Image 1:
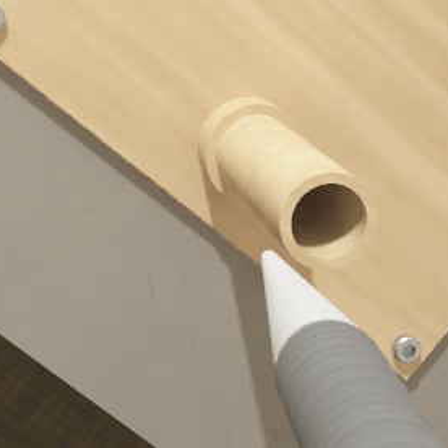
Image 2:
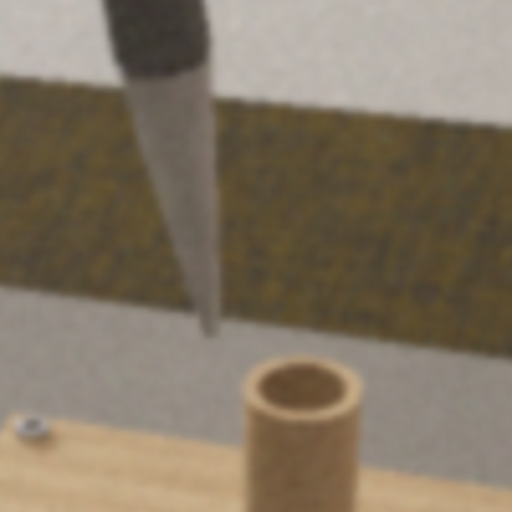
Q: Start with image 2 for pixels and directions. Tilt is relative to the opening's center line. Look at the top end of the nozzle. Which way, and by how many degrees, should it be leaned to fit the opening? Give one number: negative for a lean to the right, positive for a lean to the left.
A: -9°

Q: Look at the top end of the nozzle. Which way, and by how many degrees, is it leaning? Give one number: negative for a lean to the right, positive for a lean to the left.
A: +9°

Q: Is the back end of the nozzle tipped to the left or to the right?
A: left

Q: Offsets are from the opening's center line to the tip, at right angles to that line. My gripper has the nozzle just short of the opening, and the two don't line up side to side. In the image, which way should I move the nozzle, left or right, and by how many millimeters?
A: Right, 11.6 mm

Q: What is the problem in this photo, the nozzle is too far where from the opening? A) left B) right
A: A

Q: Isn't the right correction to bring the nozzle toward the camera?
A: No

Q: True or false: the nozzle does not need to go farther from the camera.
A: False
